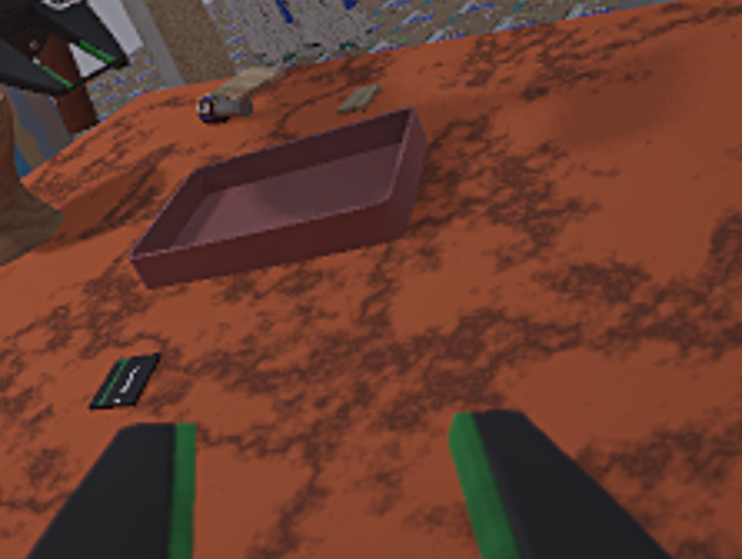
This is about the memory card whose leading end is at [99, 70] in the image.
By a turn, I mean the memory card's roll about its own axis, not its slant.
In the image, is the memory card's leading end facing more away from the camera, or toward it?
Toward

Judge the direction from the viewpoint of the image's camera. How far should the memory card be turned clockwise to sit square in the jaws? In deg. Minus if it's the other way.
4.2

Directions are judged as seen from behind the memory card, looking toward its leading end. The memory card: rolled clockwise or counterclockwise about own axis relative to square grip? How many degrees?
4.2° clockwise

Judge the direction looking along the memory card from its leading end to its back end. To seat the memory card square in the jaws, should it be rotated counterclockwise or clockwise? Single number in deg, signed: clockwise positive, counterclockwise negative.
4.2
